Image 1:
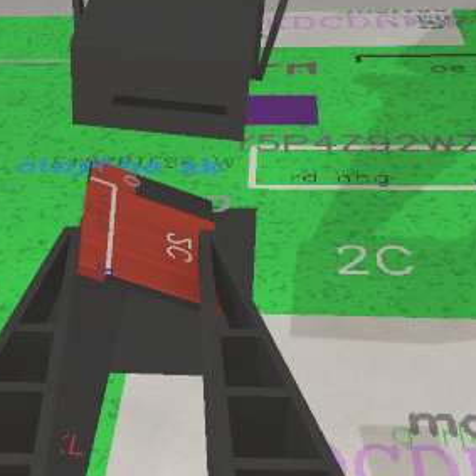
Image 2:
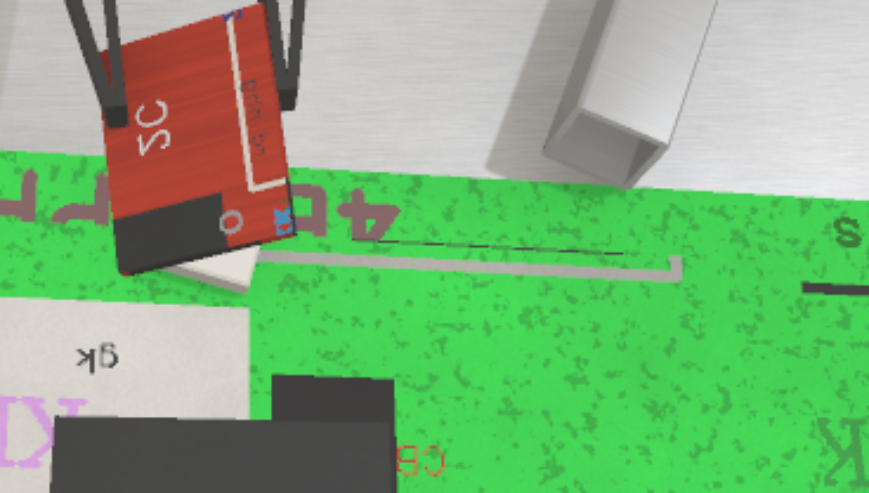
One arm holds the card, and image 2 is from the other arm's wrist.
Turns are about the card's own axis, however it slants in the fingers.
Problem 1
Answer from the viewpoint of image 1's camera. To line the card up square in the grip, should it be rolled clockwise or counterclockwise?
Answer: counterclockwise
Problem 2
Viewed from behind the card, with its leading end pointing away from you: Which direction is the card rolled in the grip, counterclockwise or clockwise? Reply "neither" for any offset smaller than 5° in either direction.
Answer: clockwise
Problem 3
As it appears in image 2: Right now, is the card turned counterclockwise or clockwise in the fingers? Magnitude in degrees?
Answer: 21° counterclockwise
